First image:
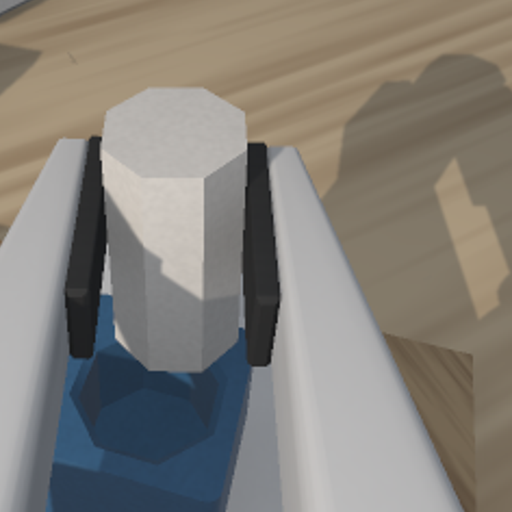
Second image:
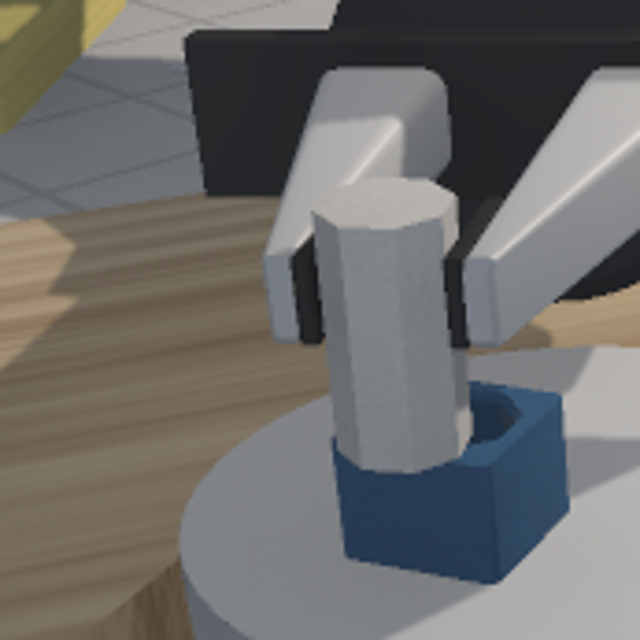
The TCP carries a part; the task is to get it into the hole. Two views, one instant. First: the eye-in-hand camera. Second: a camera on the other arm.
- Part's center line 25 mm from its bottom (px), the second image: (386, 228)
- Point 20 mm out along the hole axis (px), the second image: (432, 250)
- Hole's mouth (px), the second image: (448, 417)
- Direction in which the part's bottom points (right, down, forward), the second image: [0.02, 0.86, 0.50]
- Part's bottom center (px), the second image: (404, 441)
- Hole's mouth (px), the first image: (149, 386)
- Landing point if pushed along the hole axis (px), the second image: (405, 448)
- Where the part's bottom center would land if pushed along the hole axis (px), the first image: (177, 323)
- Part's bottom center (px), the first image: (177, 319)
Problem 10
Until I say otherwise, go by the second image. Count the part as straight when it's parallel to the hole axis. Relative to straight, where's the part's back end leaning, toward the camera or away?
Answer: It's leaning toward the camera.
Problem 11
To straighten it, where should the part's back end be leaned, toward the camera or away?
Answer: It should be leaned away from the camera.
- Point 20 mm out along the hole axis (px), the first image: (149, 263)
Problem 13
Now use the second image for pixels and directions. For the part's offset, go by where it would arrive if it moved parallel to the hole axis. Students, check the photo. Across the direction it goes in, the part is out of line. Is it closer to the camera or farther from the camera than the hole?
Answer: Closer
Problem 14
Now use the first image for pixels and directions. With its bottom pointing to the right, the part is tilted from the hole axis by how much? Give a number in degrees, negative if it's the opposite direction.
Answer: 2
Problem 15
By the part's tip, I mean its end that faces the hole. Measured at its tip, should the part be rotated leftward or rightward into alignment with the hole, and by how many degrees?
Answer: Leftward, 2°
